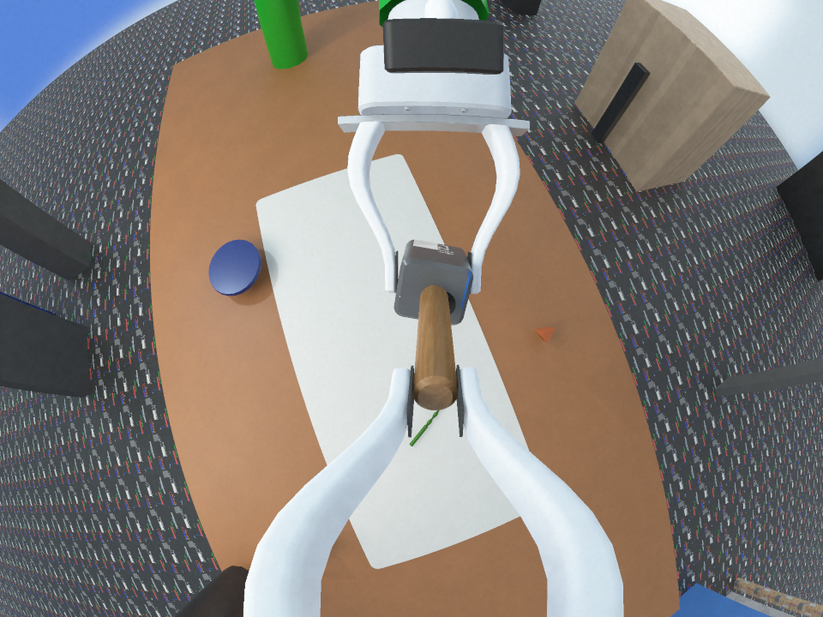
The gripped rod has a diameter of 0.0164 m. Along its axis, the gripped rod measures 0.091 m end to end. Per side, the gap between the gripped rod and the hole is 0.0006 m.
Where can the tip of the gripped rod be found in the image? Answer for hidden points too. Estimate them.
(434, 297)
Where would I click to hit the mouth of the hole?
(441, 304)
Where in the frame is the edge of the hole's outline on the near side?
(440, 290)
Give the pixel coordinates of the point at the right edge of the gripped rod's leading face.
(444, 296)
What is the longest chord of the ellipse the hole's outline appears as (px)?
29 px
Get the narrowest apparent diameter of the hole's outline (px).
27 px
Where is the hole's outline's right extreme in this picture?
(455, 303)
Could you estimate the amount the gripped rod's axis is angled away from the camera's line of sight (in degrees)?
23.1°
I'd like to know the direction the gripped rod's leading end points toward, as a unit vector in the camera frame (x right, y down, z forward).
[0.05, -0.42, 0.91]
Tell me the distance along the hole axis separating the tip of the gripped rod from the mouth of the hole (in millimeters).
0.1 mm
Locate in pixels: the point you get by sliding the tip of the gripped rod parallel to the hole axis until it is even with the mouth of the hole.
(434, 296)
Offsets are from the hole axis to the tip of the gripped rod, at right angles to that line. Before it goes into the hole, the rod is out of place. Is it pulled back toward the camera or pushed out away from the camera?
Pulled back
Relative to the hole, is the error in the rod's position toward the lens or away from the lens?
Toward the lens
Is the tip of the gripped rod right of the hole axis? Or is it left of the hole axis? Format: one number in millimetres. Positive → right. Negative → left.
-4.0
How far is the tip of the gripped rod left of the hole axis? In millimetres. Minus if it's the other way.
4.0
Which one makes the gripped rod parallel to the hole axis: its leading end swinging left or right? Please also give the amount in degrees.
0.0°
